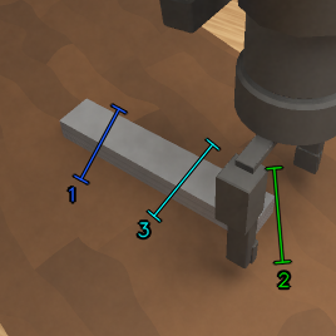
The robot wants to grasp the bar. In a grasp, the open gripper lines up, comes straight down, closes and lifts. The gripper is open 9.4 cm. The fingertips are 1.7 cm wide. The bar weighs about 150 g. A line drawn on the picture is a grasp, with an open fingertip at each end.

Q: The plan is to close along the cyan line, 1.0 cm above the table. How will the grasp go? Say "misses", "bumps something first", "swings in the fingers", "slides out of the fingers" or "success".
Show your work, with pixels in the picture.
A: Open fingertips: (154, 216) and (212, 144)
Way in: clear.
The fingers overlap it by 1.1 cm from their tips.
Width at the pads: 3.7 cm
Once gripped, the pads press on it head-on.
Weight: about 150 g
Center of mass: (160, 164), 2.7 cm horizontally from the middle of where it's gripped
The pads can hold that.
Answer: success
